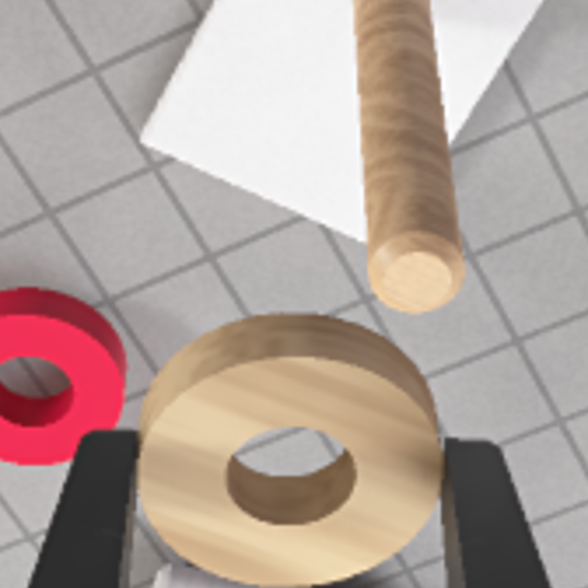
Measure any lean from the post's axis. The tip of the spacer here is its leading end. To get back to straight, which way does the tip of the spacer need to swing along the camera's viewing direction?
Away from the camera
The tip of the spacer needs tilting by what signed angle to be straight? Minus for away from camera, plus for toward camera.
-3°
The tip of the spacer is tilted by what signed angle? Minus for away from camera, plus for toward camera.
+3°
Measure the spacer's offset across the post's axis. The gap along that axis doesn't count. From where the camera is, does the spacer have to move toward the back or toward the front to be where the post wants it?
back
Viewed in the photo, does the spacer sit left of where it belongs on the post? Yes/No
Yes
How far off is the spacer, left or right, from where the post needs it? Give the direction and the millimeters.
11 mm left
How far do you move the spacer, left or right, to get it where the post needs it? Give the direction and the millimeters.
11 mm right
